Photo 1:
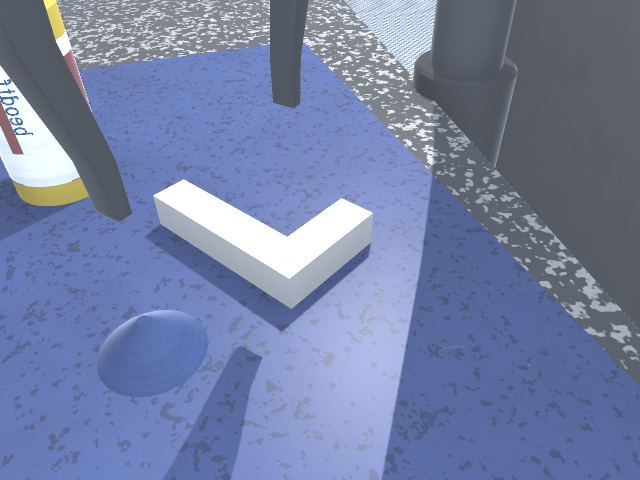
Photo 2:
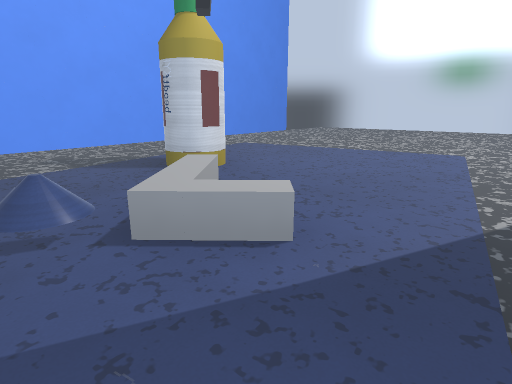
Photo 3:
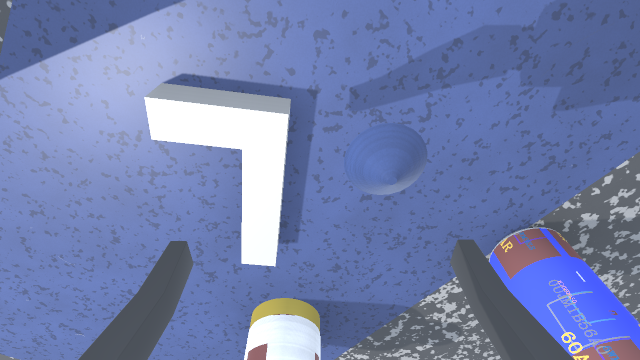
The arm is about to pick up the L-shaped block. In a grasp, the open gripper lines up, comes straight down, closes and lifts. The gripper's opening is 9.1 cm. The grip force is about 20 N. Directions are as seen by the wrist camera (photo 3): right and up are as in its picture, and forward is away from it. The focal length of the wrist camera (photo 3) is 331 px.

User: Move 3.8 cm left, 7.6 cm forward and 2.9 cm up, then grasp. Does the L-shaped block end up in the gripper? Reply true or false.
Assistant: true

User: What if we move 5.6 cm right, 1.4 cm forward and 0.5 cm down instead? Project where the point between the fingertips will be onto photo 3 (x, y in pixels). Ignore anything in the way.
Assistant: (465, 256)
